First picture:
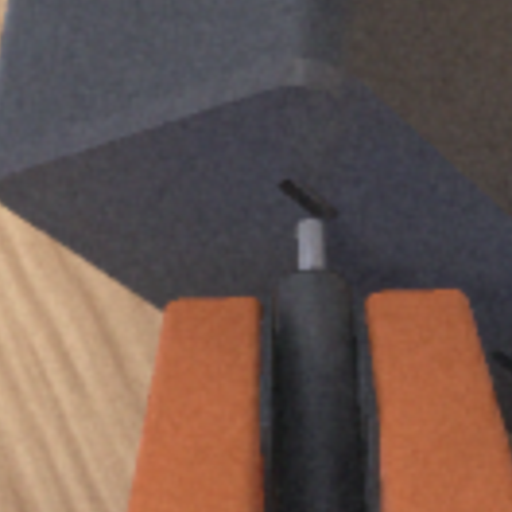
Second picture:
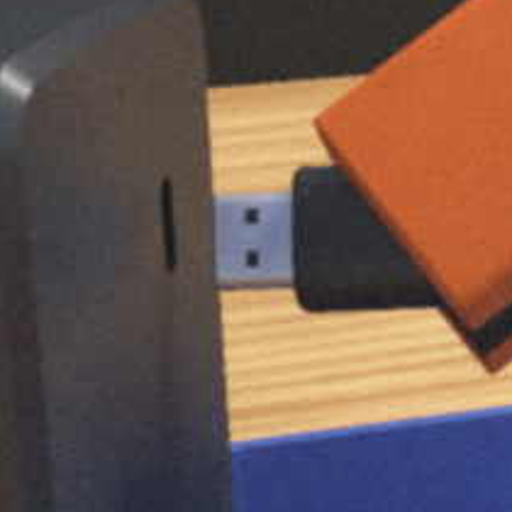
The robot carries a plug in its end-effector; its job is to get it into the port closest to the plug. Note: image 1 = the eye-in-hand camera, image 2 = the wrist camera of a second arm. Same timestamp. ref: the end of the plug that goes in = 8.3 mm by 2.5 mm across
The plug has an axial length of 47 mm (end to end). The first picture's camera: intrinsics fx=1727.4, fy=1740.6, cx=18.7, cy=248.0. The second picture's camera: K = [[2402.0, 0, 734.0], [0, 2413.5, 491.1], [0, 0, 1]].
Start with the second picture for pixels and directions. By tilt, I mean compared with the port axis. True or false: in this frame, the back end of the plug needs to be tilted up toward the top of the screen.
False
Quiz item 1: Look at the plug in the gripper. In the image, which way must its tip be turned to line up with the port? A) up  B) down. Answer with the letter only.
A
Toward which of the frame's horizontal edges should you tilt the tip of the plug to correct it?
Toward the top edge
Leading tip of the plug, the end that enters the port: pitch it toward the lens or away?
Away
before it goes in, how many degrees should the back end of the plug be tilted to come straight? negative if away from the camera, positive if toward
+7°
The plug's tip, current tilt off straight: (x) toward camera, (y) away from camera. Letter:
x
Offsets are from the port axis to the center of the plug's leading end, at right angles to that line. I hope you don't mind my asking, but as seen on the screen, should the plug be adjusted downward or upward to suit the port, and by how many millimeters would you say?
Upward, 1 mm
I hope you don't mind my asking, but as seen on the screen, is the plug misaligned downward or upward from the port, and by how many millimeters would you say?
Downward, 1 mm
